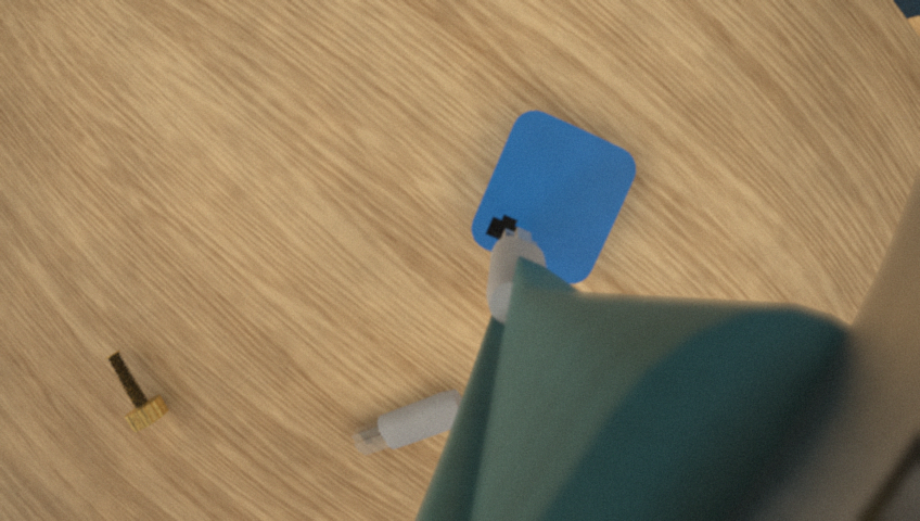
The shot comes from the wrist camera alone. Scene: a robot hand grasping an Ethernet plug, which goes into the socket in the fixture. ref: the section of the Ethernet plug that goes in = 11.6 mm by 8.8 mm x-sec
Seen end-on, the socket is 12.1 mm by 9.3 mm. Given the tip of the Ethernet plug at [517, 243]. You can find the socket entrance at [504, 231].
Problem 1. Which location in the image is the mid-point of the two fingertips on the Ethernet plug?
[517, 287]
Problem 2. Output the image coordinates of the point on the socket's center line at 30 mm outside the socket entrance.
[504, 248]
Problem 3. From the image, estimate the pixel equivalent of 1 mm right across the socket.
2.8
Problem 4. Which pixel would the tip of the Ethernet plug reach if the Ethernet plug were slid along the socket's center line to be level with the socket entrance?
[516, 237]
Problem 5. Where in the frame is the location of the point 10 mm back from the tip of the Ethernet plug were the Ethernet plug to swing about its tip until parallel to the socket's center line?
[518, 249]
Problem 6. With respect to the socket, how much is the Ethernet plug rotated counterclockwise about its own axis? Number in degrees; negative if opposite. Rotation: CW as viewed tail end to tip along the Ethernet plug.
-1.0
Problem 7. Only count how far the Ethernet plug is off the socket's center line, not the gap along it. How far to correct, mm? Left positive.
4 mm
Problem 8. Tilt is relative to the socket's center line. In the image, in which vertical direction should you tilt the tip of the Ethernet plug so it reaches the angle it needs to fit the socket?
Down
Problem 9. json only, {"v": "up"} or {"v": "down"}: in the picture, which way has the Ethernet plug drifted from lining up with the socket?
{"v": "down"}
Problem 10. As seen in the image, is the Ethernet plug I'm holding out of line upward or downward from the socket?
downward
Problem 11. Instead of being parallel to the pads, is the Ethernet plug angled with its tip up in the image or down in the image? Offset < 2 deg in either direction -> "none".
up
